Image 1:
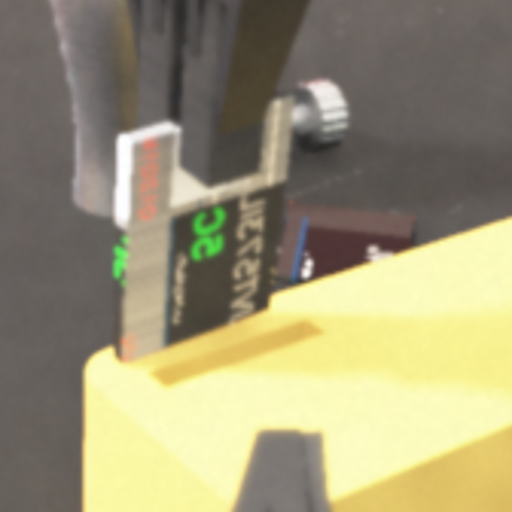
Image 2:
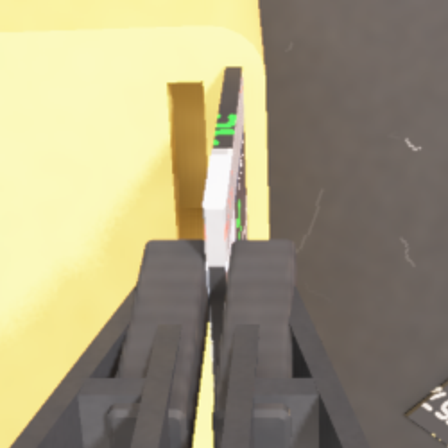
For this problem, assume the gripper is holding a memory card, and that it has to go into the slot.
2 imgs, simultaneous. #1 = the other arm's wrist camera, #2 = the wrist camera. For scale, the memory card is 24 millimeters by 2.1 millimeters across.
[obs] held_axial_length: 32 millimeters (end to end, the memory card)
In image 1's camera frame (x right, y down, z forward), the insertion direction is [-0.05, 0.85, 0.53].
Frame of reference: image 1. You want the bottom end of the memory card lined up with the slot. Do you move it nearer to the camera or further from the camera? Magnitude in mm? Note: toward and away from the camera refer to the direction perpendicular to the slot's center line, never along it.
Nearer, 2.6 mm

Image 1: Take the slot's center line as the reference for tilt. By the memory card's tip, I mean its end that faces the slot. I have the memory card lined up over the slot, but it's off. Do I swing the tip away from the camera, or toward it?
Toward the camera.

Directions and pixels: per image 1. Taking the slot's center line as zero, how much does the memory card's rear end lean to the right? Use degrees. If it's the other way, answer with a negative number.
1

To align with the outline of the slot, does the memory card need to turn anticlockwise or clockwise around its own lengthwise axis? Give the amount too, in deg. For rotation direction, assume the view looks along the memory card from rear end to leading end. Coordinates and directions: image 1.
0°

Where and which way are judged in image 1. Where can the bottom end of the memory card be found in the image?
[193, 333]

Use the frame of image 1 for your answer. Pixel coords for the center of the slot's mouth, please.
[238, 352]

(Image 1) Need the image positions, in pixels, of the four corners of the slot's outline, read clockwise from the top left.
[145, 372], [306, 318], [327, 332], [165, 389]

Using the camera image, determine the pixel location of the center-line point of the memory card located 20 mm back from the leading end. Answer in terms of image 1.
[203, 202]

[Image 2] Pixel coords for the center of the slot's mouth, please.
[190, 176]

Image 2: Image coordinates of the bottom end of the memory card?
[237, 156]

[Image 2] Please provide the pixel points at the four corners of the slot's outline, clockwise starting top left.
[166, 82], [203, 80], [213, 262], [178, 264]

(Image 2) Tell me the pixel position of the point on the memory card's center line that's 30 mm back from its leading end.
[220, 298]

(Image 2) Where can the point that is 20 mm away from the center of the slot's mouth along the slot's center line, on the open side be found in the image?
[189, 273]

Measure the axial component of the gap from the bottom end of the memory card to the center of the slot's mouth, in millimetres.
0.8 mm

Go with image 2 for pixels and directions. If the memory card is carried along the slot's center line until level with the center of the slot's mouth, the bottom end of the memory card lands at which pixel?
[237, 152]

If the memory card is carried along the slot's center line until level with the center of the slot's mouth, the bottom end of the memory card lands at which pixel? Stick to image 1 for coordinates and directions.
[193, 338]

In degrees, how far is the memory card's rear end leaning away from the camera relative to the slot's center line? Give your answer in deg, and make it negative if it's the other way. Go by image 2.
-3

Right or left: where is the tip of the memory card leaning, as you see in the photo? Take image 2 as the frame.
right
